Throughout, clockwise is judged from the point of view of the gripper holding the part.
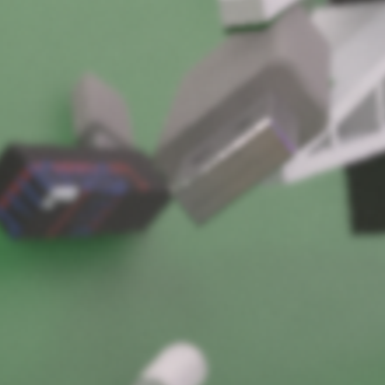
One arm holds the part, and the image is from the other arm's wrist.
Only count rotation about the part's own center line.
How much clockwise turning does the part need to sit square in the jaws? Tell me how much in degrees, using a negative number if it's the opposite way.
-30.1
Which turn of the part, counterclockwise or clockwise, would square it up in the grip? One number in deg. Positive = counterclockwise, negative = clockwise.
30.1
